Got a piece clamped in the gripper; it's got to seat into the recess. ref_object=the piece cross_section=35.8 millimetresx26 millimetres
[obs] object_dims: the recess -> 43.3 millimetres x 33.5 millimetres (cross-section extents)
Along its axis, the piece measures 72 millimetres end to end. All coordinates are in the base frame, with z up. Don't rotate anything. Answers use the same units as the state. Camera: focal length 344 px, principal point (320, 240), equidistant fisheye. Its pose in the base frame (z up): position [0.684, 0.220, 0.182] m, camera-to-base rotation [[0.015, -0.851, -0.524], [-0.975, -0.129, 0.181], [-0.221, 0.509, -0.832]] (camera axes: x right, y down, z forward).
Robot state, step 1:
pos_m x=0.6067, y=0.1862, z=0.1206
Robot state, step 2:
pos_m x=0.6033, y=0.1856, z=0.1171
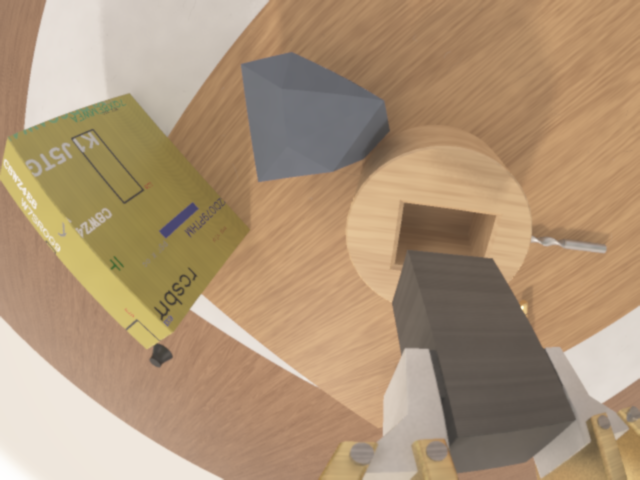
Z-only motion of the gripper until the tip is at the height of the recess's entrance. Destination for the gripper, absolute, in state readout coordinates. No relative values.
x=0.6033, y=0.1856, z=0.0886
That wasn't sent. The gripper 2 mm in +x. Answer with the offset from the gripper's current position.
x=0.0020, y=0.0000, z=0.0000
